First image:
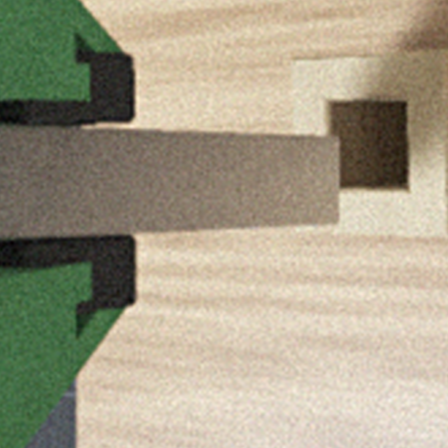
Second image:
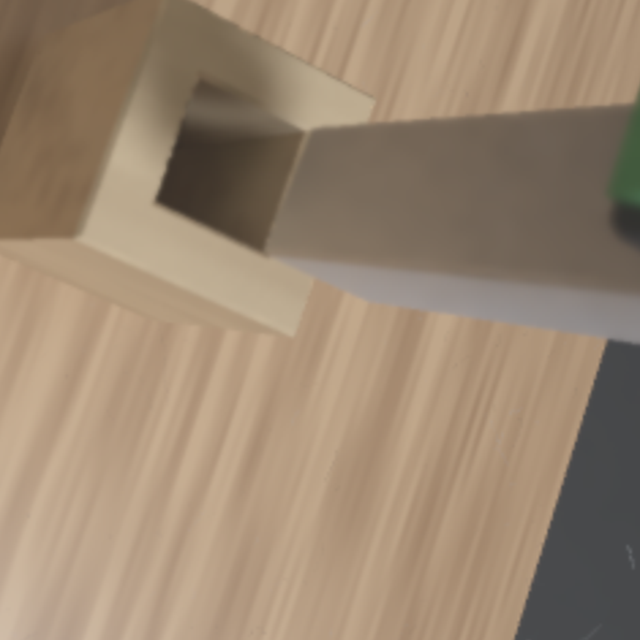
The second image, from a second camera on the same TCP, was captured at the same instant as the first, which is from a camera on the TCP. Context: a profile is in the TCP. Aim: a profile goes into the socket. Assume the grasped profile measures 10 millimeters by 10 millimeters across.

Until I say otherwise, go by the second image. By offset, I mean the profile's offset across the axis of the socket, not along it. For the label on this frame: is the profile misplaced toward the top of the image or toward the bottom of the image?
Bottom
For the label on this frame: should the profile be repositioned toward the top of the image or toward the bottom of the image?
Top
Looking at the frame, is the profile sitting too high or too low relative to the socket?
Too low
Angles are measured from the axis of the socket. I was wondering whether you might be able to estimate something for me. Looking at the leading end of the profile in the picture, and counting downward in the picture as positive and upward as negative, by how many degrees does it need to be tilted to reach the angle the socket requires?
+3°
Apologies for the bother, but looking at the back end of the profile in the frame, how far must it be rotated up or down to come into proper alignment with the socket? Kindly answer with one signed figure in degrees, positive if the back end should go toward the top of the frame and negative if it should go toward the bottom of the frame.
+3°
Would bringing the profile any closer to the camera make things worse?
No
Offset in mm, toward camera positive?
-2.2 mm
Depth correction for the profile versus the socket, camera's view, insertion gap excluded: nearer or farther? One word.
nearer
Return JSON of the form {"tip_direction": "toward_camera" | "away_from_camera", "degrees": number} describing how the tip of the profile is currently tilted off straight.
{"tip_direction": "away_from_camera", "degrees": 3}
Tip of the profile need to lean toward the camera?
Yes
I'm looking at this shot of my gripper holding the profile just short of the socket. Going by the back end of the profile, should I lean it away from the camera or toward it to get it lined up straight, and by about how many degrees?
Away from the camera, 3°
